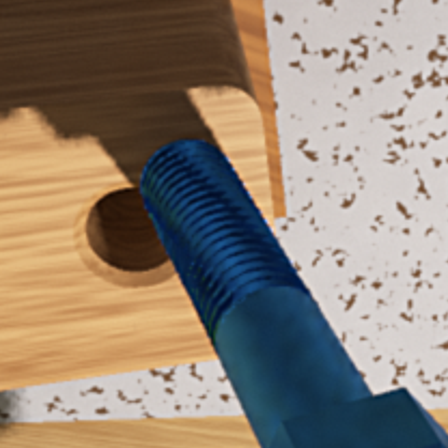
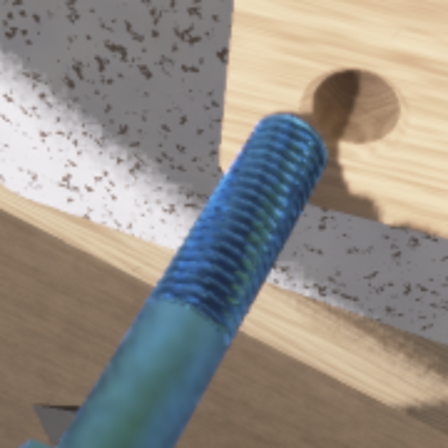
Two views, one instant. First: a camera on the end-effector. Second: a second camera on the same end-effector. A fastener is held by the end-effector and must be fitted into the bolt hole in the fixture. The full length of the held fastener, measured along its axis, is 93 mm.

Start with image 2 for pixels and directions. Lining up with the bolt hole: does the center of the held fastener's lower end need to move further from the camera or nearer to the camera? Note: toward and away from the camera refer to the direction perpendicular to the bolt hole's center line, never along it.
Nearer
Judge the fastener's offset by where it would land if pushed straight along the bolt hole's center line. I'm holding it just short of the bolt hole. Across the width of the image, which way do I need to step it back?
To the right.
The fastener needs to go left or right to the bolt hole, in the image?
Right
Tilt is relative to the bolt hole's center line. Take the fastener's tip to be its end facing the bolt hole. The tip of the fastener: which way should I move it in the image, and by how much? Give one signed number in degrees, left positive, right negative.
10°
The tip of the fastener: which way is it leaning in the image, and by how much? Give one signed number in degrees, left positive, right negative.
-10°
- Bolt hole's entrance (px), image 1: (134, 236)
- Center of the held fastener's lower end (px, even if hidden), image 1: (186, 181)
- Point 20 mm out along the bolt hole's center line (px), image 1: (138, 299)
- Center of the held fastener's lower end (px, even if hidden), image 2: (290, 147)
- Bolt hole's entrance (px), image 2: (353, 115)
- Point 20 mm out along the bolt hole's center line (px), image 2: (334, 195)
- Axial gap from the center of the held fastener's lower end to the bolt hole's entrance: 1 mm
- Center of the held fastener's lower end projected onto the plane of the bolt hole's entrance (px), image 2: (291, 142)
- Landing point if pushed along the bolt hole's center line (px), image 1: (185, 177)
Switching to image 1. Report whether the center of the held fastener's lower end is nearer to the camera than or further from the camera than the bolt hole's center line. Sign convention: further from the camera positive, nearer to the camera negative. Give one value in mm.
-10
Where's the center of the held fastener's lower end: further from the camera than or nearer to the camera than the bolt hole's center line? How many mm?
Nearer, 10 mm
